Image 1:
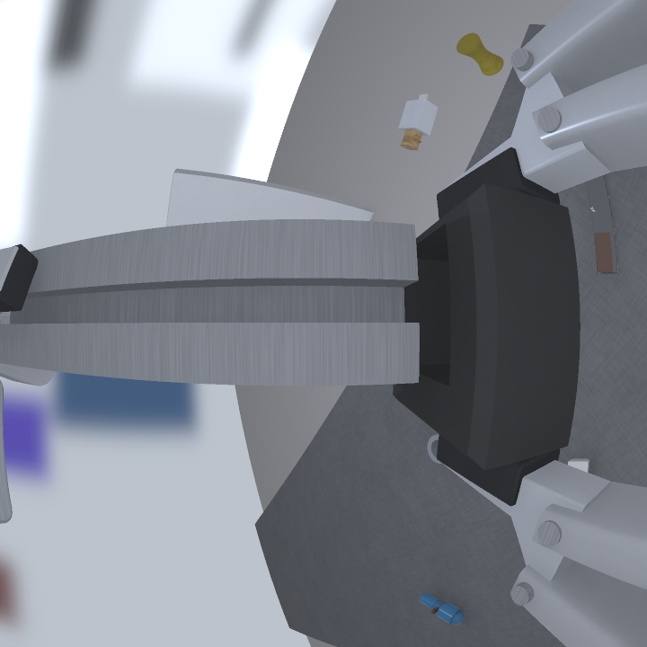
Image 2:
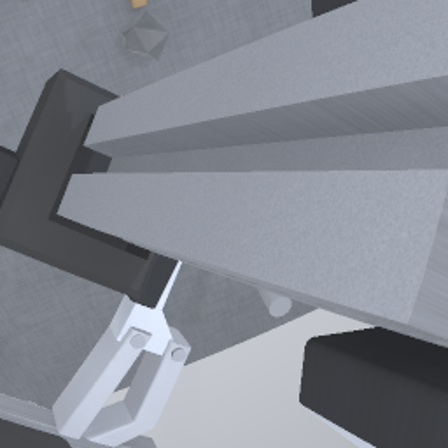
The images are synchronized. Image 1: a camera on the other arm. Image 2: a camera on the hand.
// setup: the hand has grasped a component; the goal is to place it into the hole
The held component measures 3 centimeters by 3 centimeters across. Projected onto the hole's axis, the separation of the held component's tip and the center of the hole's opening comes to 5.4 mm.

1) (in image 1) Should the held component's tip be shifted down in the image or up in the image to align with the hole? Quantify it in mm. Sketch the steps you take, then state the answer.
Tip at [395, 308], hole at [420, 307]
Gap along the axis ≈ 5.4 mm
Pushed straight in, it lands at [416, 308]
Its miss has a component of 0.8 px down in the image
Scale that way ≈ 4.27 px/mm
Offset = 0.8 / 4.27 = 0.2 mm
=> up, 0.2 mm
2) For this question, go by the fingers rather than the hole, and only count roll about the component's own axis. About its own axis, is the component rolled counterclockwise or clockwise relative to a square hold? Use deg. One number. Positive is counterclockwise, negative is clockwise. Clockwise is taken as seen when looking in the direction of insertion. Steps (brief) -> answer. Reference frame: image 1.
Across its tip, its midline runs from [393, 246] to [395, 372]
Square in the fingers, that would run from [387, 255] to [402, 371]
So it's rolled about 20° clockwise
=> -20
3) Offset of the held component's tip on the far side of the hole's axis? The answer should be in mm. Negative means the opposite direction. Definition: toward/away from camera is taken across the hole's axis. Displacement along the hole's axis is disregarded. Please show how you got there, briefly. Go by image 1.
Image 1: tip at [395, 308], hole at [420, 307]
Image 2: tip at [129, 181], hole at [120, 188]
Let g be the gap along the axis, d the offset away from image 1's camera, and s the offset downward in image 1
s ≈ 0.2 mm
In image 1 it looks 5.8 mm out along the axis: 0.93 g + 0.37 d = 5.8
In image 2 it looks -2.1 mm across the axis (down is positive): -0.92 d - 0.39 s = -2.1
Solving: g = 5.4 mm, d = 2.2 mm
=> 2.2
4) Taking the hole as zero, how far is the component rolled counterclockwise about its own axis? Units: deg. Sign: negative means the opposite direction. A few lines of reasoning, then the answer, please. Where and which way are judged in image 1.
Across its tip, its midline runs from [393, 246] to [395, 372]
Matched to the hole, that would run from [393, 245] to [395, 372]
So it's rolled about 1° counterclockwise
=> 1
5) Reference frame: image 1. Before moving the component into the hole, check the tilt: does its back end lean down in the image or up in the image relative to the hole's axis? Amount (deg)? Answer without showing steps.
0°
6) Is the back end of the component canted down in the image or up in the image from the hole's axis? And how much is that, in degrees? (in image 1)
0°
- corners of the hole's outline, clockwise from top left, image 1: [398, 257], [445, 222], [449, 386], [399, 365]
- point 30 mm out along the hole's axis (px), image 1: [288, 306]
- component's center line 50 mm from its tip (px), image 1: [183, 308]
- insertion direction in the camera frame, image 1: [1.00, 0.00, 0.06]
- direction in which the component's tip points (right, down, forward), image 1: [1.00, 0.00, 0.06]
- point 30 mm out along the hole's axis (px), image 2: [161, 191]
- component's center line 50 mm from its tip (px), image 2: [217, 183]
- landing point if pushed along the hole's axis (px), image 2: [122, 181]
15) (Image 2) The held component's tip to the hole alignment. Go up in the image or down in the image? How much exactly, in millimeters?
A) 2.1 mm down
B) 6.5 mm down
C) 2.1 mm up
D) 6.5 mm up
A
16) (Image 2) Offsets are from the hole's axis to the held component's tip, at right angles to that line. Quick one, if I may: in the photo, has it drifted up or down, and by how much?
Up, 2.1 mm
